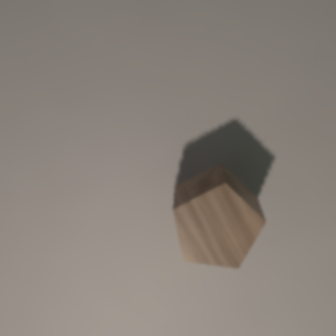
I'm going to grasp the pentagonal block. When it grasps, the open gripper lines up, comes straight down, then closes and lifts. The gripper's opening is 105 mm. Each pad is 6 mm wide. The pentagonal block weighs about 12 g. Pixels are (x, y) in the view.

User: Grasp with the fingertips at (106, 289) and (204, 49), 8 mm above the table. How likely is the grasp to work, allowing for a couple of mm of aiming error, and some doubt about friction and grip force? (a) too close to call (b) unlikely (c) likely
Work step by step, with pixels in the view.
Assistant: Way in: clear.
Between the pads: nothing. They close 7 mm to the side of it.
Answer: b
